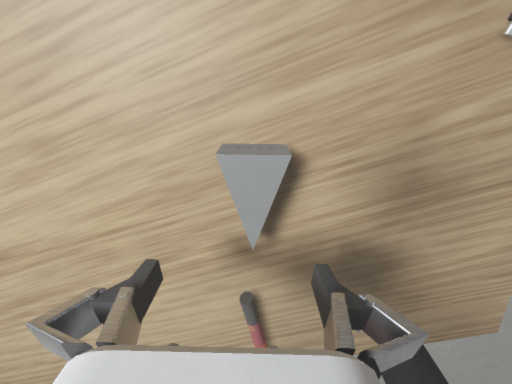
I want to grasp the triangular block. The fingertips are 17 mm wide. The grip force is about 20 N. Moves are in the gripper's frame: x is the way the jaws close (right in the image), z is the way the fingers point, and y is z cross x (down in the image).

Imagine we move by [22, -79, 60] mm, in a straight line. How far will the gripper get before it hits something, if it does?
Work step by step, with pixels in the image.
Path of the gripper's tip: [237, 271] to [274, 123]
Height above the table: 67 mm to 7 mm
Nothing is in the way.
Answer: All the way
